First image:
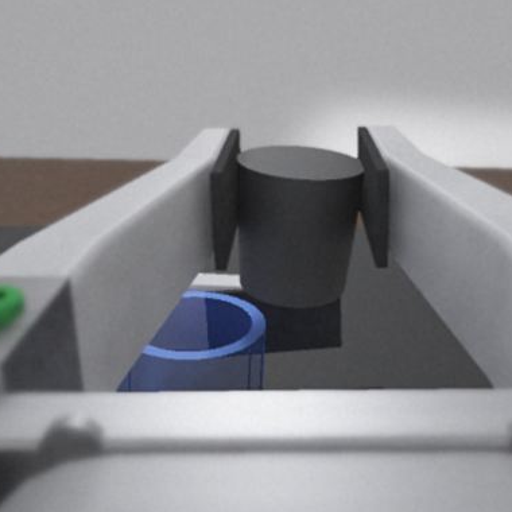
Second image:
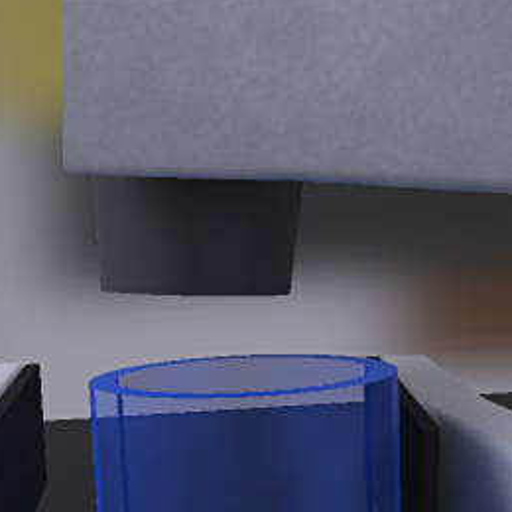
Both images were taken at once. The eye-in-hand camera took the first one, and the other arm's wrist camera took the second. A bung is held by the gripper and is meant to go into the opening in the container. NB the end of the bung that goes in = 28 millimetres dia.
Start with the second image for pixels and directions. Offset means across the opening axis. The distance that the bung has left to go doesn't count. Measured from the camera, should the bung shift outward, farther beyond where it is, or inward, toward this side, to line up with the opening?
Inward

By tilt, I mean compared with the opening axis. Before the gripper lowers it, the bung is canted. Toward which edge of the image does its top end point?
Right

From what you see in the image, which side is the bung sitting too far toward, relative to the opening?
The left

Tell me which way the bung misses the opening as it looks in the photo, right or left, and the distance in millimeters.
Left, 5.2 millimeters

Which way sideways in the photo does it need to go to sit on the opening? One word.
right
